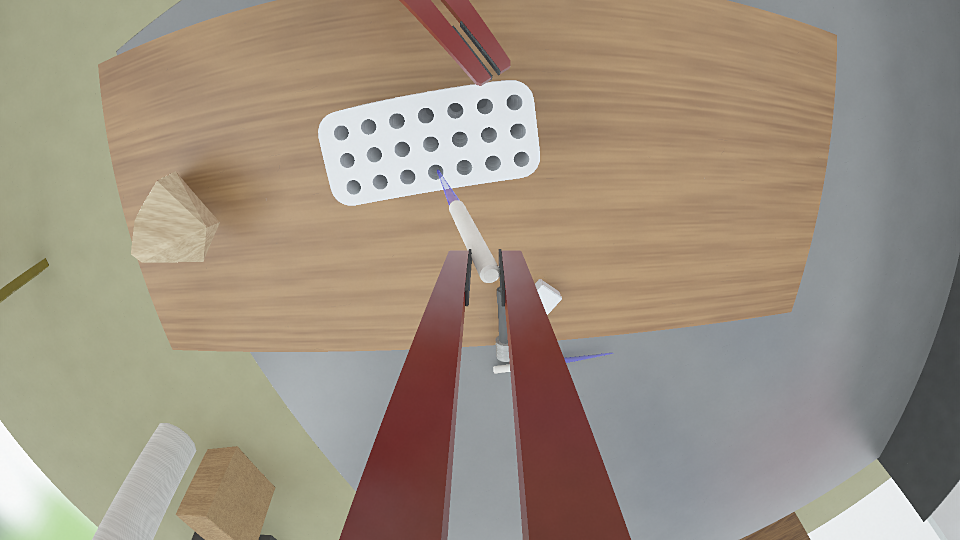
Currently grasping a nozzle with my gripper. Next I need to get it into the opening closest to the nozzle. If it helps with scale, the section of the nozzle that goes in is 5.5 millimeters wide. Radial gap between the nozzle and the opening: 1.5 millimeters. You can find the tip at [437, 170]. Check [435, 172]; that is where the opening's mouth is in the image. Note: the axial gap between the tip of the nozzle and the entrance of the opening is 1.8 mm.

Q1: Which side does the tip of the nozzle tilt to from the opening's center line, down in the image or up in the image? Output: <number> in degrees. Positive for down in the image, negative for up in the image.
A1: -5.3
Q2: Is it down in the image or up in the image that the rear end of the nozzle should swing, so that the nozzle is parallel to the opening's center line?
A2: up
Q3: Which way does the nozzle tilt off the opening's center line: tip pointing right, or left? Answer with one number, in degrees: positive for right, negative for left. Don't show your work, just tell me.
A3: -11.1
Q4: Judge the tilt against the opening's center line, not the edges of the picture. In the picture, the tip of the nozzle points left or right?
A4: left
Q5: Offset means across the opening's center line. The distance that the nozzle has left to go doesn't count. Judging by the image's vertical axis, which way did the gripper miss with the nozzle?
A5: Up
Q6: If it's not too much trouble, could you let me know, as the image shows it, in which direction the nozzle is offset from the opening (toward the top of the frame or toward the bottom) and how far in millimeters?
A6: Toward the top of the frame, 1 mm
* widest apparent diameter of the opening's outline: 16 px
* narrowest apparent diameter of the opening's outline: 15 px
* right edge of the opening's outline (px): [443, 171]
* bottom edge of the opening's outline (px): [436, 179]
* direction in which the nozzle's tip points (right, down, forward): [-0.25, -0.50, 0.83]
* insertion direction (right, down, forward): [-0.06, -0.43, 0.90]
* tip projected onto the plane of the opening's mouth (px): [438, 169]
